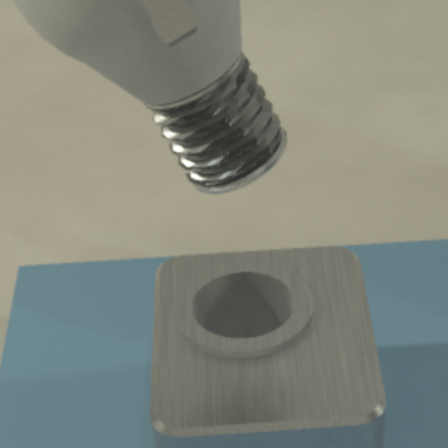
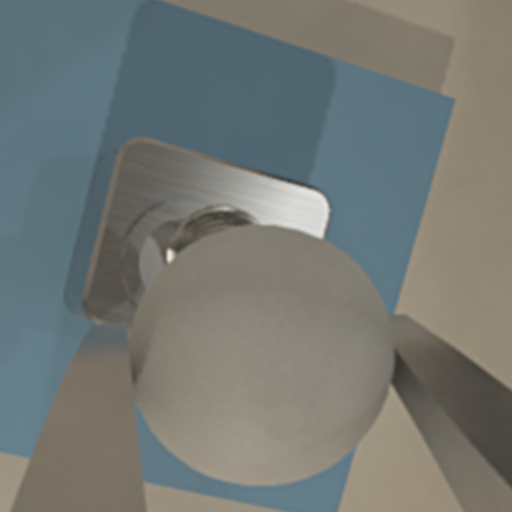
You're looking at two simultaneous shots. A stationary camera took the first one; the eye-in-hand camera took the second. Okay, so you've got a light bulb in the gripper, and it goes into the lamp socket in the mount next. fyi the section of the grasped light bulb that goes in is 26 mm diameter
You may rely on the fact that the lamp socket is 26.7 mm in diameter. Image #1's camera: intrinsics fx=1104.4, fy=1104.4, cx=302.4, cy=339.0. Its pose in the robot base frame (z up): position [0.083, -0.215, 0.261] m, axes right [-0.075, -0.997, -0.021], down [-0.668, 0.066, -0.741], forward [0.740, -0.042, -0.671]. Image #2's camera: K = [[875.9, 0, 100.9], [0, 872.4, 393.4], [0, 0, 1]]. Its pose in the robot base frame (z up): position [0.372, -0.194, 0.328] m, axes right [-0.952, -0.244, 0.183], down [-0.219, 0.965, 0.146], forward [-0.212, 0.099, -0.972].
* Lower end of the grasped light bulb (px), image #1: [240, 162]
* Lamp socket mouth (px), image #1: [243, 304]
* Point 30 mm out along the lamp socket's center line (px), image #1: [236, 209]
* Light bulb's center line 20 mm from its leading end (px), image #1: [201, 92]
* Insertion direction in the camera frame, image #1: [0.02, 0.74, 0.67]
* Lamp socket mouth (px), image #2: [183, 263]
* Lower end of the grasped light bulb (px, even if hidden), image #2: [218, 253]
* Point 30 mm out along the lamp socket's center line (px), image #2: [214, 264]
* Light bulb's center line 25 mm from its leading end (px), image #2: [233, 292]
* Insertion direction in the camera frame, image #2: [-0.18, -0.15, 0.97]
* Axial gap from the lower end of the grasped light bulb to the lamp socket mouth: 41.3 mm
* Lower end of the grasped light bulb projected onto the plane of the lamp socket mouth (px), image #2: [174, 254]
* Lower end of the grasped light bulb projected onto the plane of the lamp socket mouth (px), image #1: [249, 295]
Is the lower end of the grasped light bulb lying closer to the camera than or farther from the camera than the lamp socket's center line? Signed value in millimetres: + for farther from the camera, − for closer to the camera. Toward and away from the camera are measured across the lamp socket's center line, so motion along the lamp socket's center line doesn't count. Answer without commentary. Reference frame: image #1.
3.3
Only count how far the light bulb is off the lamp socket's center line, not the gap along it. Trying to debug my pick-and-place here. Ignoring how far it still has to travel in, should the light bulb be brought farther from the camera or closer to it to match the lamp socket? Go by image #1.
Closer
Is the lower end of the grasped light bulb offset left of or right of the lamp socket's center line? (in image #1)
Right
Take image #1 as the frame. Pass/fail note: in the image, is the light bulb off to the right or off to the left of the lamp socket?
Off to the right
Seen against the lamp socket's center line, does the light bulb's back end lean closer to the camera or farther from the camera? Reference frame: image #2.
Closer
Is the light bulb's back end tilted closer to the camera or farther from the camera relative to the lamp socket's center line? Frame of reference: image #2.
Closer
